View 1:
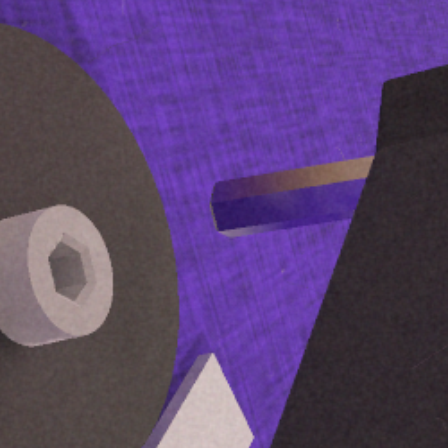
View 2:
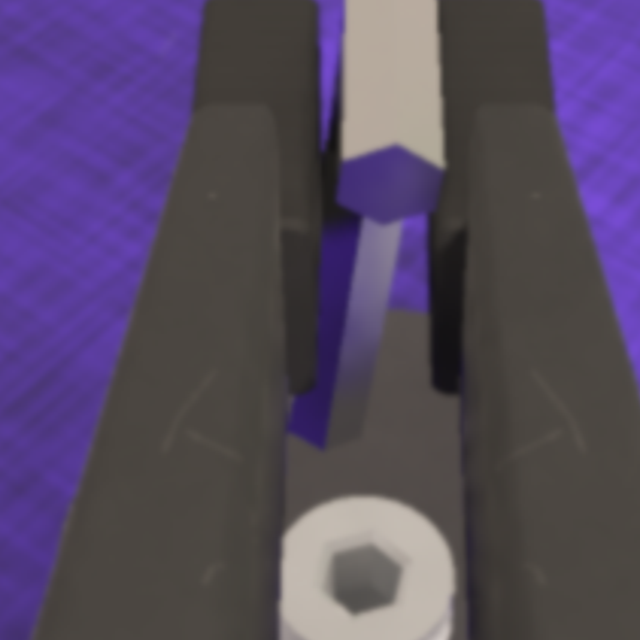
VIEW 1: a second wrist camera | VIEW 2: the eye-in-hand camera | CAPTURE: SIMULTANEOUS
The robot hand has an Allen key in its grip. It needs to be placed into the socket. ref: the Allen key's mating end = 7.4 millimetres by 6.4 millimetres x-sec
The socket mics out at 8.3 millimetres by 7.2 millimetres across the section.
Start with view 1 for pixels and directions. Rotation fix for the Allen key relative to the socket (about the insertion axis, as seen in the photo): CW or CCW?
CW
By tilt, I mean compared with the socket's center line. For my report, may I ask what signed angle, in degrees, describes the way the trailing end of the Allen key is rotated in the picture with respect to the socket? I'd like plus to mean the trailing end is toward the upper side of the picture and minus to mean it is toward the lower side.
-4°
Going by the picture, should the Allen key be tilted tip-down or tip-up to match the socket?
tip-down
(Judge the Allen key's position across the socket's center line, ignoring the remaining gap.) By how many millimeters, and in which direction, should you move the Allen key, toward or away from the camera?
1 mm away from the camera
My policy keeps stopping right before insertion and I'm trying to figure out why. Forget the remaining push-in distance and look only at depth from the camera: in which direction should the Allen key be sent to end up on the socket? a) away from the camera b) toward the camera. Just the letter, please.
a
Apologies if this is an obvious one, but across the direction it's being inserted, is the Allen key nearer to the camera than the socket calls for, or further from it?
nearer
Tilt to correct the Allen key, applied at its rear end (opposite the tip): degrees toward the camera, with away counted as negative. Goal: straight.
6°
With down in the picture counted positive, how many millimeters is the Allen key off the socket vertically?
-3 mm
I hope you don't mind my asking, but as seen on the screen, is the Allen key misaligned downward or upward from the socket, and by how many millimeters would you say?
Upward, 3 mm
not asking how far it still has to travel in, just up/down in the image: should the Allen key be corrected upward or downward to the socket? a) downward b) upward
a
